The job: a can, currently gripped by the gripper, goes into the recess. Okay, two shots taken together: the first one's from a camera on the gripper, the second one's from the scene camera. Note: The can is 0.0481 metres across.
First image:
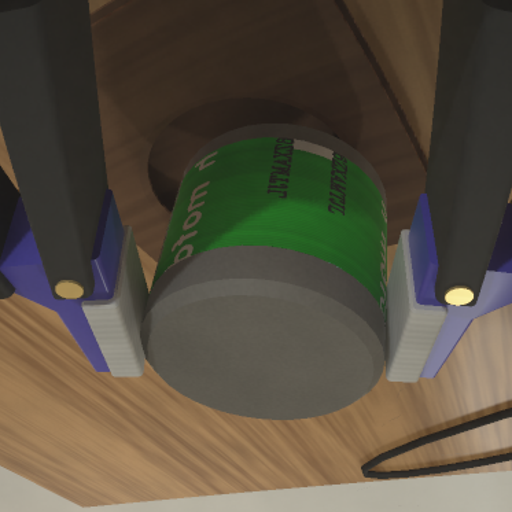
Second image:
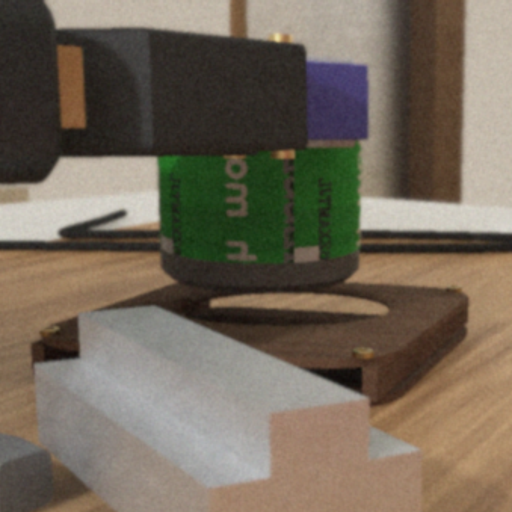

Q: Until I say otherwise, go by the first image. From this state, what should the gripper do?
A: Swing the can's back end 3° right, pivoting on its leading end. Shift the can 8 mm left and 1 mm away from the camera. Then guide it straight in.
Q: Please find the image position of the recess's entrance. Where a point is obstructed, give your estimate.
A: (250, 181)
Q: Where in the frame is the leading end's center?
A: (283, 198)
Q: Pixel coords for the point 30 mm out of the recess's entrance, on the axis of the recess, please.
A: (239, 272)
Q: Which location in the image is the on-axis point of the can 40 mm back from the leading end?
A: (264, 331)
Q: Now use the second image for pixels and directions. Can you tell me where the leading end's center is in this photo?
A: (261, 273)
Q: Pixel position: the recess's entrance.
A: (285, 304)
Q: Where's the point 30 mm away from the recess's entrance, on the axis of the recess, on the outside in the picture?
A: (283, 178)
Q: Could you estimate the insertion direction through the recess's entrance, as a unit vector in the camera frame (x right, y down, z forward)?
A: [-0.01, 0.97, 0.22]
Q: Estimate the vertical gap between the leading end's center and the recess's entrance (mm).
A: 7 mm
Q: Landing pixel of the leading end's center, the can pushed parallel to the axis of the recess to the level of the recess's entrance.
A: (261, 299)
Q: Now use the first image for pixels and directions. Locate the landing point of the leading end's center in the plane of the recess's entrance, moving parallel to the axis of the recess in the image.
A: (284, 180)
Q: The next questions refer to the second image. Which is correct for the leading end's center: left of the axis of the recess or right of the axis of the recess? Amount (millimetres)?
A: left, 6 mm
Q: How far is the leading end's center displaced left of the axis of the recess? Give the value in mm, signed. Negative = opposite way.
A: +6
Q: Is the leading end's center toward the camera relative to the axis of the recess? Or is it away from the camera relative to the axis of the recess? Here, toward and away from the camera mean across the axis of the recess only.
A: away
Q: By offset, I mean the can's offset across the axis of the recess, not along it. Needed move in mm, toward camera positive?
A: 6 mm
